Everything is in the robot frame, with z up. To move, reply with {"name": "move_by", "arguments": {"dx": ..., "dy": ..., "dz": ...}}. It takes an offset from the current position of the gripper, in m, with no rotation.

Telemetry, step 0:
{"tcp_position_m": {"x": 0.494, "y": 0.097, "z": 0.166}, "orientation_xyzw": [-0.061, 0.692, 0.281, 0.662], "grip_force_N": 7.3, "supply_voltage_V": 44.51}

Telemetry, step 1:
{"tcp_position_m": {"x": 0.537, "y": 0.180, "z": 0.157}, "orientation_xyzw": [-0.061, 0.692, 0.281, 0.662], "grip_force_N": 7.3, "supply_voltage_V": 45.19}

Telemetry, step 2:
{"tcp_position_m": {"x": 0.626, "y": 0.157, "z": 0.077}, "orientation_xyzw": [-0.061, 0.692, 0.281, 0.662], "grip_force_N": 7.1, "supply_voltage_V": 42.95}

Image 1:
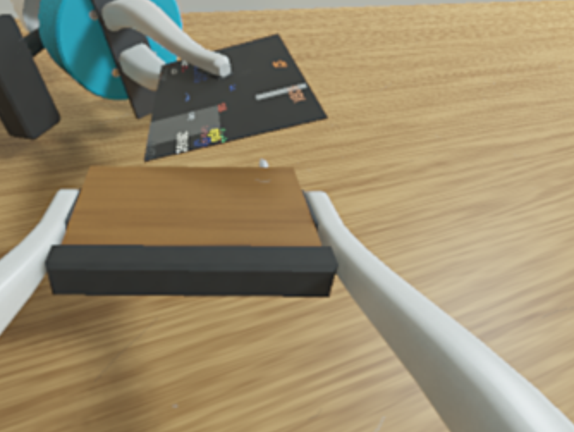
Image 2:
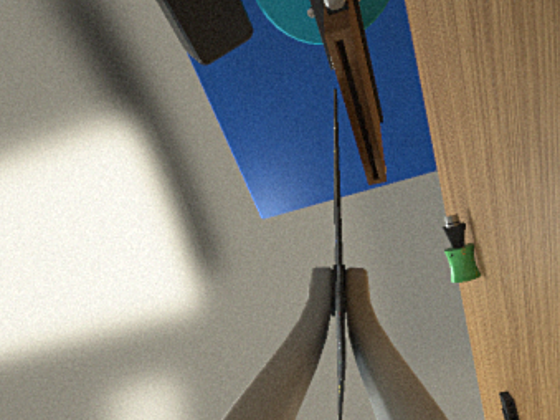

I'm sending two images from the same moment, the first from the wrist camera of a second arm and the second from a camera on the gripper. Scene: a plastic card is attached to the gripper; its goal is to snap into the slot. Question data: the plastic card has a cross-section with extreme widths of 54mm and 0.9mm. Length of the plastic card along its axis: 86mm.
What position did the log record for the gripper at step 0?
{"x": 0.494, "y": 0.097, "z": 0.166}

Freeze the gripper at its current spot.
{"name": "move_by", "arguments": {"dx": 0.000, "dy": 0.000, "dz": 0.000}}
